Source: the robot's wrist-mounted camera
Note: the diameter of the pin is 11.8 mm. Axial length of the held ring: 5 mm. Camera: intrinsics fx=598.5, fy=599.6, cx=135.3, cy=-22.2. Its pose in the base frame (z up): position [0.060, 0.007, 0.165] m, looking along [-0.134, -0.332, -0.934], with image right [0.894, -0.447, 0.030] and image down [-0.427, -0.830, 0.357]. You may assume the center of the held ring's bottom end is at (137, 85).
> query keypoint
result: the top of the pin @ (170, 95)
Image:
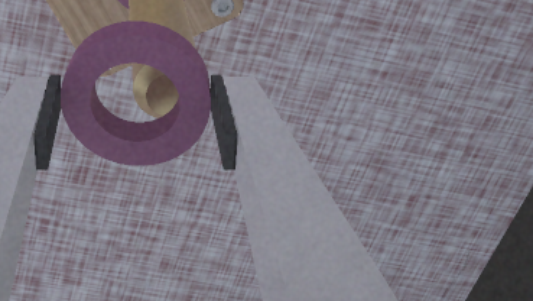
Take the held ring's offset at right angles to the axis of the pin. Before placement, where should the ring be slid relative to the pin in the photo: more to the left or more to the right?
It should be slid more to the right.

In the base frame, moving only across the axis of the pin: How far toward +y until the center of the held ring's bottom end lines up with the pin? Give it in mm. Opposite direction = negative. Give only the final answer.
-6.4

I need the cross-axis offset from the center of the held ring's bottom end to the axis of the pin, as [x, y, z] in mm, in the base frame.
[2.8, -6.4, 0.0]

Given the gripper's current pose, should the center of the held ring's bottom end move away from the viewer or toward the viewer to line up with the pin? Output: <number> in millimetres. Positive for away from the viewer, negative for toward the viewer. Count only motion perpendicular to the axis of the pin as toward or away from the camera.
5.1

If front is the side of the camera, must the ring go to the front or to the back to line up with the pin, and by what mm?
To the back, 5.1 mm.

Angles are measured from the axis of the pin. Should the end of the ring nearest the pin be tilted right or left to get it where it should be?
left

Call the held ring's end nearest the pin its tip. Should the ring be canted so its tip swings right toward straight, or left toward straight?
Left

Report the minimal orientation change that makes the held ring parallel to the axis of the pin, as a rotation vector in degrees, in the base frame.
[3, 6, 0]

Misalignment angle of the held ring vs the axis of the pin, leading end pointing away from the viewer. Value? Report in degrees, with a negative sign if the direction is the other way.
1

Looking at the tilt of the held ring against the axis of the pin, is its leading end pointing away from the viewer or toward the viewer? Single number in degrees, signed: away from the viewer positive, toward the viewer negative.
1

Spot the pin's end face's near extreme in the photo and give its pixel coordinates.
(168, 74)

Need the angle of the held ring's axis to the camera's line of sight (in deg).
31

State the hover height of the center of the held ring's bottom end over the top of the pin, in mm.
4.3

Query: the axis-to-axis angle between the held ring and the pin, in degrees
6
